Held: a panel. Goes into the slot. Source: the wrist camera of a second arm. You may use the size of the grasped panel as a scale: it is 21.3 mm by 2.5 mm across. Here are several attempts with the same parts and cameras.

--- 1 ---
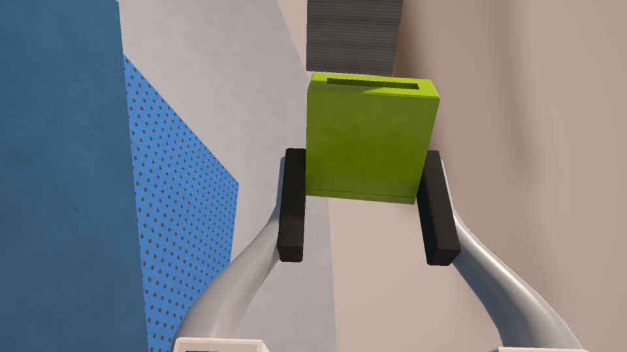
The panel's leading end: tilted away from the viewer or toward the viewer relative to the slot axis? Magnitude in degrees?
0.0 deg
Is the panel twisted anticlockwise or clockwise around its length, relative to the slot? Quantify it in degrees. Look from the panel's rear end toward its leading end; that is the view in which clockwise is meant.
0.0 deg
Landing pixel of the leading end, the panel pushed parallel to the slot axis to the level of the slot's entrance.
(347, 82)

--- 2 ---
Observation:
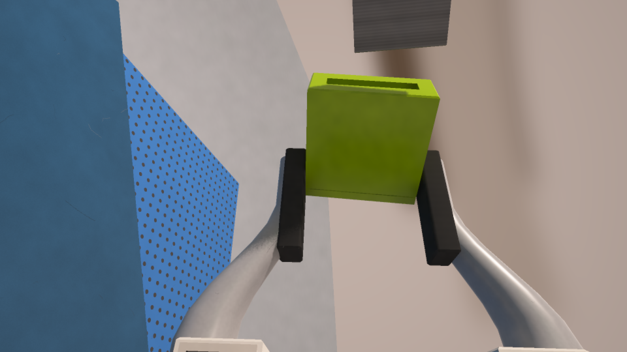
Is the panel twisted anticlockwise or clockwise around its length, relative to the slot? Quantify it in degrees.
0.0 deg
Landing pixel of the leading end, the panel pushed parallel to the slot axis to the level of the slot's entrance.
(393, 84)

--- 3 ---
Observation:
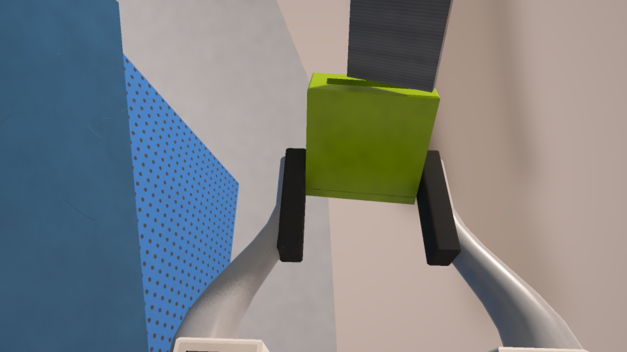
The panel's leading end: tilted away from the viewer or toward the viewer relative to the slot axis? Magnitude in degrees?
3.4 deg away
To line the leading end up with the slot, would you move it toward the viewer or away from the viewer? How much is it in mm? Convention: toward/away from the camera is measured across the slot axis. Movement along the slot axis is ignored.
3.5 mm away
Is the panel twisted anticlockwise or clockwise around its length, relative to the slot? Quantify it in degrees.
22.8 deg clockwise
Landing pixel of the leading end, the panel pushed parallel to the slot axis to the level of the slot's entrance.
(387, 90)

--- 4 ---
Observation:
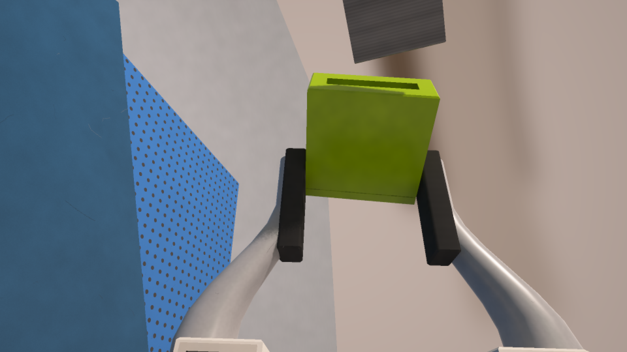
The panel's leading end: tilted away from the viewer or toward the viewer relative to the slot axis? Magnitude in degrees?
8.2 deg toward
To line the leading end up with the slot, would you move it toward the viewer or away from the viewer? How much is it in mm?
0.1 mm away
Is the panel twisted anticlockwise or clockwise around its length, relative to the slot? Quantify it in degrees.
0.7 deg anticlockwise
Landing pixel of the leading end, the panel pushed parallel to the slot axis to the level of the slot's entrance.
(393, 85)

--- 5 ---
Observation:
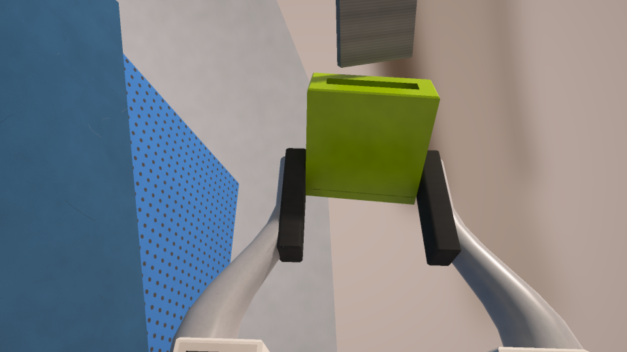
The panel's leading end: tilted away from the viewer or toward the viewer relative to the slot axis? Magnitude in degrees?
2.5 deg toward
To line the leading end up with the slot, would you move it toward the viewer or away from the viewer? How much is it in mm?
9.3 mm toward
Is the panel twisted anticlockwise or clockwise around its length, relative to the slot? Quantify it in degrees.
24.8 deg anticlockwise
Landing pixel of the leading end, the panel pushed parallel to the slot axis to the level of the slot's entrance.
(374, 72)

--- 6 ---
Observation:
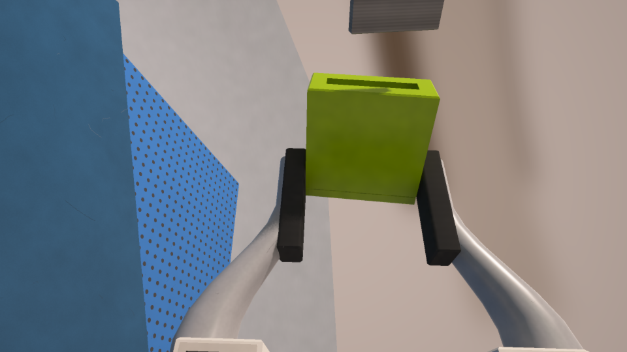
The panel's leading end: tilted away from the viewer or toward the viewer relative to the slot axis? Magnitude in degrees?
2.7 deg away
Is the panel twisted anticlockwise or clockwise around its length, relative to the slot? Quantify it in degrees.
17.8 deg anticlockwise
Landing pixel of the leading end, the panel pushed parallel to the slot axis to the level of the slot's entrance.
(385, 84)

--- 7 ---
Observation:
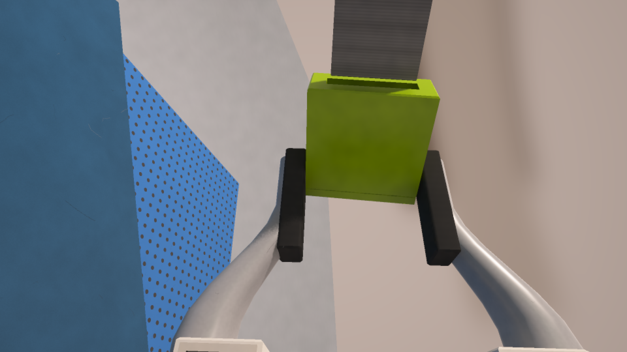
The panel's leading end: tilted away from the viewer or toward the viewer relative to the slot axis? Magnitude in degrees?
0.0 deg
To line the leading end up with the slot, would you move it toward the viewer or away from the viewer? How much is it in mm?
0.0 mm
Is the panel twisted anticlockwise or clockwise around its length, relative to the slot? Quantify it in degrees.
0.0 deg
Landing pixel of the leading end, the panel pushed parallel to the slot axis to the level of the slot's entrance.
(372, 83)

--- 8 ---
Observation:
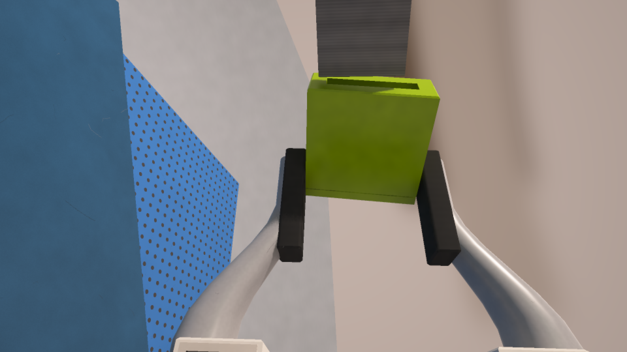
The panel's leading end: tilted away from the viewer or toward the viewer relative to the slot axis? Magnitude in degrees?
1.7 deg toward
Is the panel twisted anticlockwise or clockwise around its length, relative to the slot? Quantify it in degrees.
1.1 deg clockwise
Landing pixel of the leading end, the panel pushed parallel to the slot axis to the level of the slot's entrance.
(360, 83)
